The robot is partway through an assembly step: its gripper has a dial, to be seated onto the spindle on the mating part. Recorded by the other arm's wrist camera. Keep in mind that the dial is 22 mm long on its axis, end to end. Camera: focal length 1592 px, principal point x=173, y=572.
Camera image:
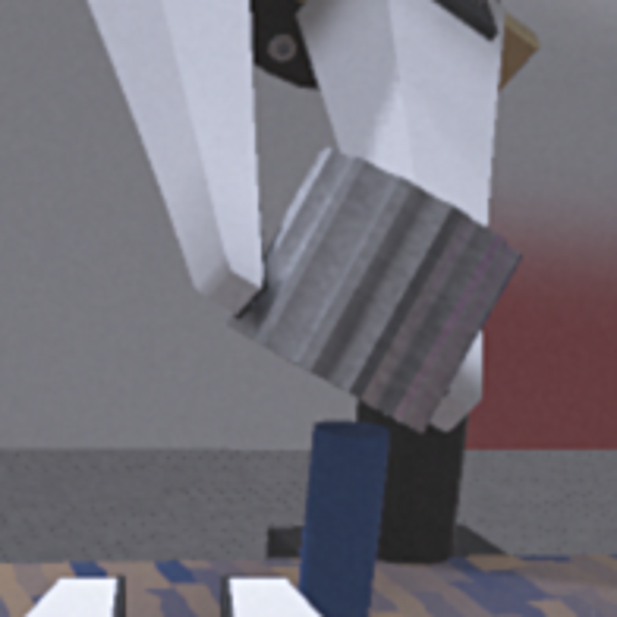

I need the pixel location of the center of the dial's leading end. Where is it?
x=324, y=379
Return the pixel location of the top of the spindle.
x=351, y=428
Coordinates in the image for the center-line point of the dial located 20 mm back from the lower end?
x=413, y=220
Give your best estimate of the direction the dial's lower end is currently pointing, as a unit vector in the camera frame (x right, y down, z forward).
[-0.48, 0.87, 0.14]
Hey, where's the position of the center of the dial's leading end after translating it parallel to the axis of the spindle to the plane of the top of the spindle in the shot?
x=319, y=428
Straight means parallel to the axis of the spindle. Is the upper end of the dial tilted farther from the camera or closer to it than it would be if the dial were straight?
farther
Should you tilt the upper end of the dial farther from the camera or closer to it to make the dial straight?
closer
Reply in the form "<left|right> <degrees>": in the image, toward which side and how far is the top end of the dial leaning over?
right 24
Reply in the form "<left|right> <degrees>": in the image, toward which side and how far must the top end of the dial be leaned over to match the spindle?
left 24
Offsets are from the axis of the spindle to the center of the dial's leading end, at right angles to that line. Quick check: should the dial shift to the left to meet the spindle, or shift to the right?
It should shift to the right.
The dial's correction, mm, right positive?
3.6 mm
